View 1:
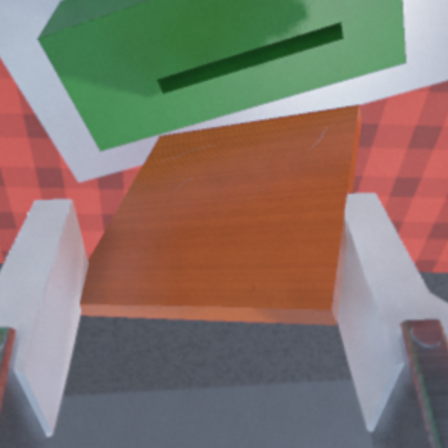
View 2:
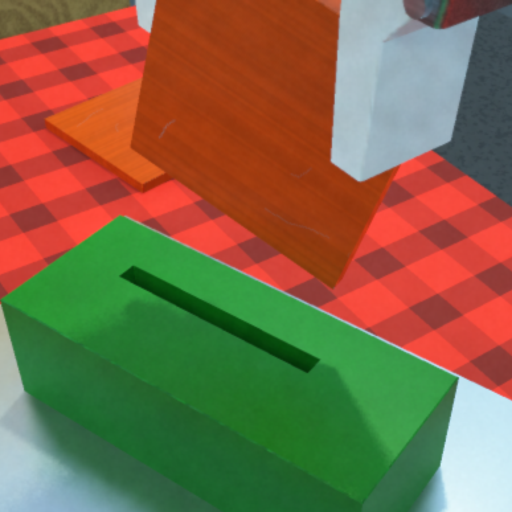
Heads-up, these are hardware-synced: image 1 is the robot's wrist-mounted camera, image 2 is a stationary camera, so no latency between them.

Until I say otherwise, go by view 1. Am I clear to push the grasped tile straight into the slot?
Not yet. Swing the grasped tile's rear end 17.7° to the right, pivoting on its leading end. Twist it 3.1° clockwise, as seen from its rear end. Move the grasped tile 2.3 mm to the right and 6.3 mm toward the viewer. Then slide it straight in.
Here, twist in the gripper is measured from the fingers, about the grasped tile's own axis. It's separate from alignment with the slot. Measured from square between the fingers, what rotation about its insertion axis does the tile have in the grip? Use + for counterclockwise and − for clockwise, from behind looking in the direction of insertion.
20.8°
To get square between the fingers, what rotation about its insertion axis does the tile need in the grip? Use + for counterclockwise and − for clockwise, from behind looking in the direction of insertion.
-20.8°
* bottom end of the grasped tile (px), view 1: (251, 127)
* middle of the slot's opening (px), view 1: (247, 59)
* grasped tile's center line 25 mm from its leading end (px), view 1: (231, 182)
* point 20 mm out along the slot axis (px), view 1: (252, 87)
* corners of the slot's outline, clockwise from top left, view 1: (156, 79), (341, 21), (343, 38), (162, 94)
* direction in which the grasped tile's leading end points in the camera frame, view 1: [0.29, -0.69, 0.67]
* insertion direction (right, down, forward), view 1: [-0.01, -0.66, 0.76]
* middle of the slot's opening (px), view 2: (215, 316)
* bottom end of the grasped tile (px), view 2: (235, 213)
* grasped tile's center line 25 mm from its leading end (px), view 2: (258, 141)
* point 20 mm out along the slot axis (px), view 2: (212, 258)
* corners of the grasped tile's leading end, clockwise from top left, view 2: (129, 148), (141, 139), (342, 279), (332, 290)
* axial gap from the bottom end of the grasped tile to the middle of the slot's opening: 32.1 mm
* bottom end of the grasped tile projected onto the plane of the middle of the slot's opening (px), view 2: (237, 308)
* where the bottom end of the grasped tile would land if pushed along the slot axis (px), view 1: (244, 77)
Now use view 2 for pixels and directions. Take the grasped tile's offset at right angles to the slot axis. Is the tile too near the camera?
No
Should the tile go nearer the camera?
Yes
